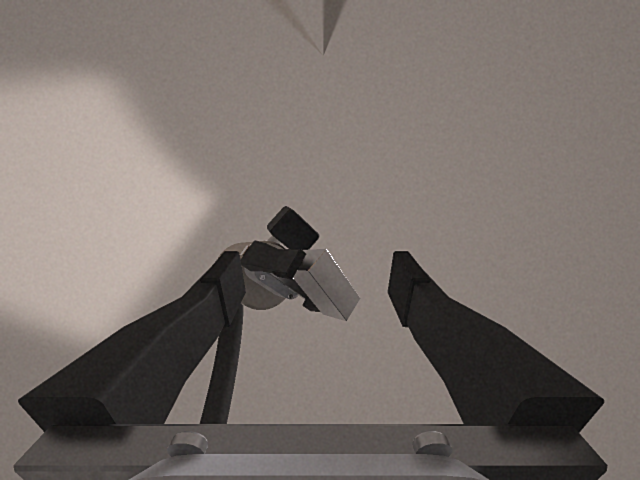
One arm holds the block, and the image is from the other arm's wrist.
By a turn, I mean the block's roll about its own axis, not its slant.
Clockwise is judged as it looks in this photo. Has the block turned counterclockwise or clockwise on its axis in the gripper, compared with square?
clockwise
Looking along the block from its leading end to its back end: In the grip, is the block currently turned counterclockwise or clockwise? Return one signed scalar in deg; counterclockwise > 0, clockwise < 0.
-13
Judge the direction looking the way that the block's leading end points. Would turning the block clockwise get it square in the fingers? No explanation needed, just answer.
yes
